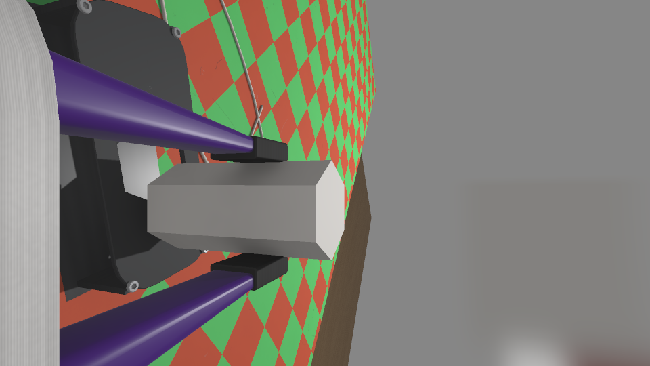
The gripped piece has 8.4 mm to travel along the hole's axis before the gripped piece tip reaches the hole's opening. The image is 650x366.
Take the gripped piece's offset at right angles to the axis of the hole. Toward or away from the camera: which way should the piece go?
Toward the camera

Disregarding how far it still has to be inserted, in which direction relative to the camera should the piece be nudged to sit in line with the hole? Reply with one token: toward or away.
toward

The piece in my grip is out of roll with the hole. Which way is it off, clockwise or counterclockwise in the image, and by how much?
Clockwise, by 11°.

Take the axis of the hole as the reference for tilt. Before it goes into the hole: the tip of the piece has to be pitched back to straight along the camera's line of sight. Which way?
Away from the lens

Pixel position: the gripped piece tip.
(177,205)

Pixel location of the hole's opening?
(156,162)

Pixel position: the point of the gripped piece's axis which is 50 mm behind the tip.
(268,208)

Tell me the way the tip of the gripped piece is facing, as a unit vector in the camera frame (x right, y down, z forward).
[-0.94, 0.00, 0.34]

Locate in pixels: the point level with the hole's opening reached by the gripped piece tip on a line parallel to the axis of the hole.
(164,205)
